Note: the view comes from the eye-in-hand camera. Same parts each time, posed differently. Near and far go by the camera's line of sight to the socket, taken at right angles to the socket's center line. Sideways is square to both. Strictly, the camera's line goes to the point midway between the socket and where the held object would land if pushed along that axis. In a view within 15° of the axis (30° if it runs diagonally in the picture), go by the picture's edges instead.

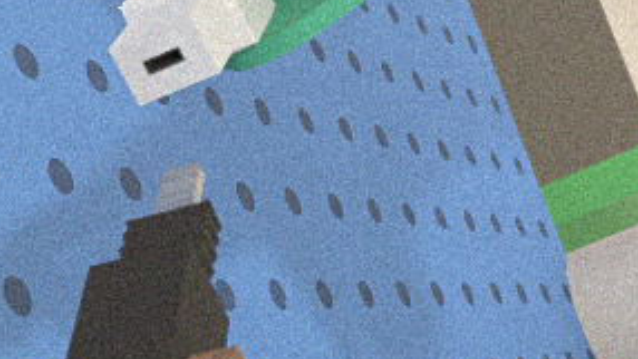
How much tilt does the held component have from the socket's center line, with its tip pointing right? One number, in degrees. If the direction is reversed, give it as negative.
-10

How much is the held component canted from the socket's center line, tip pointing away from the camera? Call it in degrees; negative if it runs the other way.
-4

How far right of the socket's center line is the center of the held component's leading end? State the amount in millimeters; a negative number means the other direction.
8.1

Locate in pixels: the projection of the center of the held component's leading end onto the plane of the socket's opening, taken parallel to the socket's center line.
(200, 139)

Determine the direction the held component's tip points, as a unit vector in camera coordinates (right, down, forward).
[0.10, -0.57, 0.81]

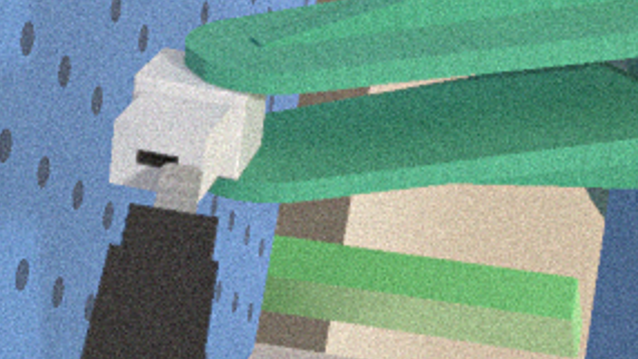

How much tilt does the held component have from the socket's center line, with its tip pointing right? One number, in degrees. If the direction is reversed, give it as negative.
-9

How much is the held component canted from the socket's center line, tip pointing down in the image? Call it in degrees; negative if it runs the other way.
-14

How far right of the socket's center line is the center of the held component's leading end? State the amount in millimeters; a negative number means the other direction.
3.1

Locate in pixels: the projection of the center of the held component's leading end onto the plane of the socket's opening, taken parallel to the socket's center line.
(184, 166)

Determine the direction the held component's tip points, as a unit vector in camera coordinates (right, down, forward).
[0.10, -0.57, 0.81]

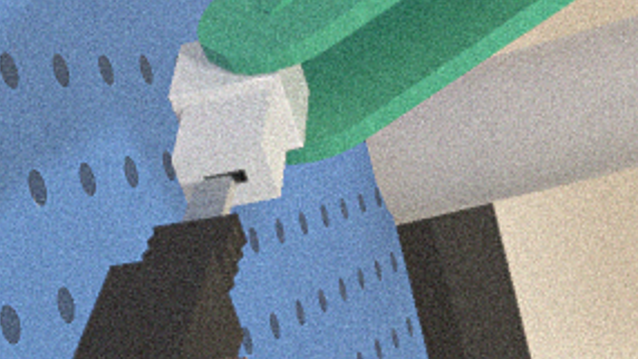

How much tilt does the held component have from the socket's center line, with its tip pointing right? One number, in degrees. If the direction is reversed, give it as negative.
5

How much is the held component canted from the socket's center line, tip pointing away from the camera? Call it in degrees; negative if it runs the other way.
2

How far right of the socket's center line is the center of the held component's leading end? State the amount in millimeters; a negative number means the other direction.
-0.8

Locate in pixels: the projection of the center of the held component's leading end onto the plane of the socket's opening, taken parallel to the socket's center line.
(220, 165)

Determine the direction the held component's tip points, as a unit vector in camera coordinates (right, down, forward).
[0.19, -0.54, 0.82]

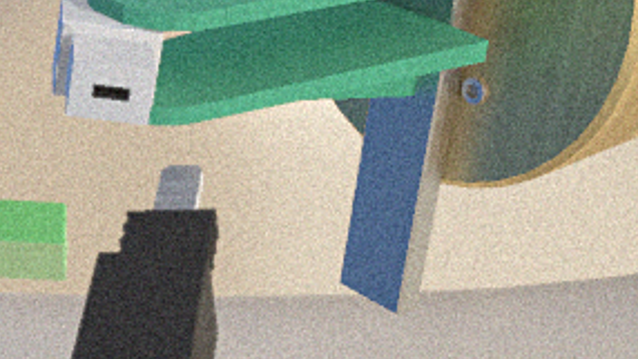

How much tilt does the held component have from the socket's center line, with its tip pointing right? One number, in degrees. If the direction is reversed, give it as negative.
12

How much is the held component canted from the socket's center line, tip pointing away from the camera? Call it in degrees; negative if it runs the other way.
-10

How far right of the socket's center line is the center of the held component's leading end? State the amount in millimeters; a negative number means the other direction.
7.0

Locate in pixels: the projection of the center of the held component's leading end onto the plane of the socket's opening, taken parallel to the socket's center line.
(165, 82)

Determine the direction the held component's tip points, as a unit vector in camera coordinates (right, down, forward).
[0.10, -0.57, 0.81]

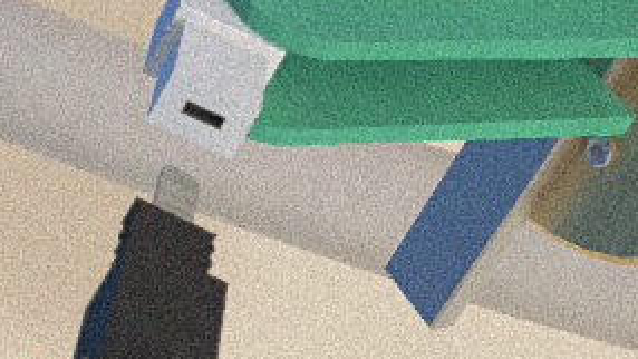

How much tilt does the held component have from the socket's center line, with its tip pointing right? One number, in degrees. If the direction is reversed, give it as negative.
0

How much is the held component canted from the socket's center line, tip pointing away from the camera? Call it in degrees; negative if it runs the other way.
1

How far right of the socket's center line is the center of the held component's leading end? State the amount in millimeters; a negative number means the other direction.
-1.3

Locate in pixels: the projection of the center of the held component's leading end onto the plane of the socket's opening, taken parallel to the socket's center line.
(184, 150)

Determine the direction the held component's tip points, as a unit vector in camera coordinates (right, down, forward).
[0.10, -0.56, 0.82]

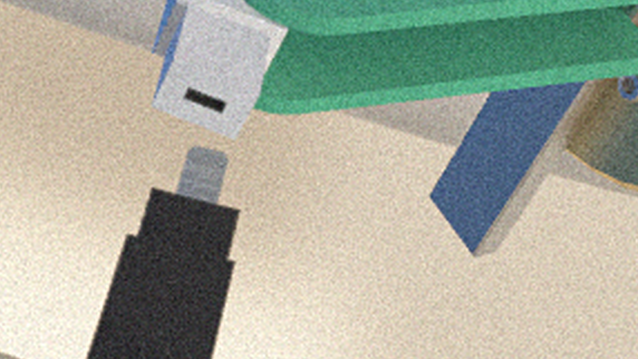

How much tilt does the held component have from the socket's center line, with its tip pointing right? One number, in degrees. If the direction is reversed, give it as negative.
2

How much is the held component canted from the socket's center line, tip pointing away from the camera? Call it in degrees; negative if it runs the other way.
2

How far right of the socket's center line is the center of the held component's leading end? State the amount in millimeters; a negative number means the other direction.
1.8

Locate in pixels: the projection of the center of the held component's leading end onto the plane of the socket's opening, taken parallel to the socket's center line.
(222, 94)

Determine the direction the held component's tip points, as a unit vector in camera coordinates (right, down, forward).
[0.17, -0.61, 0.77]

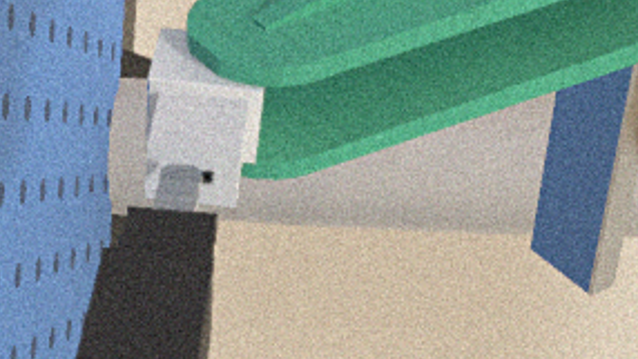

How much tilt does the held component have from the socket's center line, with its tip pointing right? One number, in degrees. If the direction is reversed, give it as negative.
0

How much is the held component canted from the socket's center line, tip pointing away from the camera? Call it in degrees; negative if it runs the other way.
0

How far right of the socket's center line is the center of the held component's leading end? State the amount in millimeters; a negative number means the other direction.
-1.1

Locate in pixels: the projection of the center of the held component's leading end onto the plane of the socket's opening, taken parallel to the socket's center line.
(187, 147)

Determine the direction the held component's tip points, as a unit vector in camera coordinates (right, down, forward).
[0.10, -0.57, 0.81]

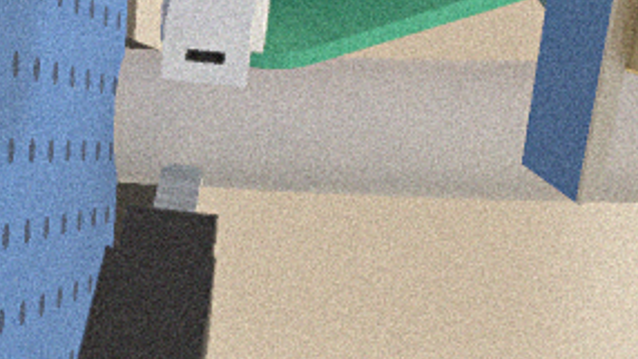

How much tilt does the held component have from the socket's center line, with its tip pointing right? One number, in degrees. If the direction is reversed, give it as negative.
0

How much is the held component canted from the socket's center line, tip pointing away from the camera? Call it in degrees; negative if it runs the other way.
0

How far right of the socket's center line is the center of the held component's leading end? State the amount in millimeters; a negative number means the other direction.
0.0

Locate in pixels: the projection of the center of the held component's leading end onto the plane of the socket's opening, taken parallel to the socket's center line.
(205, 56)

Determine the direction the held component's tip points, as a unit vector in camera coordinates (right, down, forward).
[0.10, -0.57, 0.81]
